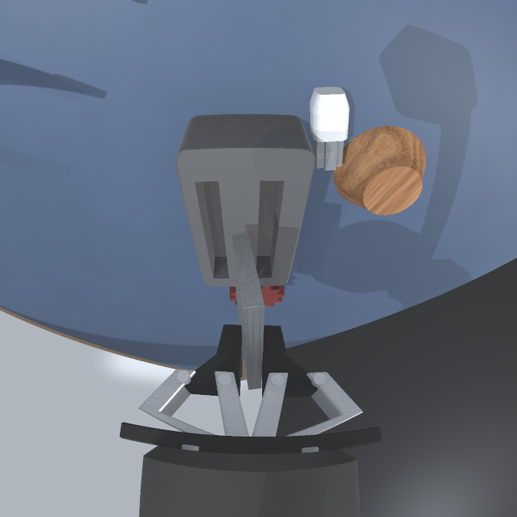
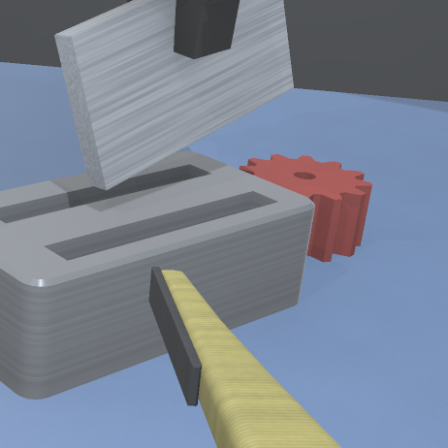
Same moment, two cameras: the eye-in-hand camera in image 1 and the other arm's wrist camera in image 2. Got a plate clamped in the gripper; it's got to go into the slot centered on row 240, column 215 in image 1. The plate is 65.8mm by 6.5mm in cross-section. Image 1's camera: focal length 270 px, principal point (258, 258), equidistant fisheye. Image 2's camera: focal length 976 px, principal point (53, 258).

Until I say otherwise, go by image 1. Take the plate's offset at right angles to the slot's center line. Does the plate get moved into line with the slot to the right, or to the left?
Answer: left
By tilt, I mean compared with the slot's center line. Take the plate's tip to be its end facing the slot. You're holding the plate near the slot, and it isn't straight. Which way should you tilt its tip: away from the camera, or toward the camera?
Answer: toward
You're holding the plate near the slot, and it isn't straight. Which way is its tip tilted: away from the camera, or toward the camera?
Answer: away
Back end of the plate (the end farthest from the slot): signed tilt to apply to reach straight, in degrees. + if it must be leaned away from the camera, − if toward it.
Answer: 15°
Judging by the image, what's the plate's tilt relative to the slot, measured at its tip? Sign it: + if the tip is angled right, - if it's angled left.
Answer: -6°
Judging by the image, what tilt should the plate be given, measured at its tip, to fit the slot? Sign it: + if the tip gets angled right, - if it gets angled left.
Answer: 6°
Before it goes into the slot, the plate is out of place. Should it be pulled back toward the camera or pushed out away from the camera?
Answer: Pulled back
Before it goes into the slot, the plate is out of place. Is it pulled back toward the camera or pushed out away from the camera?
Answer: Pushed out
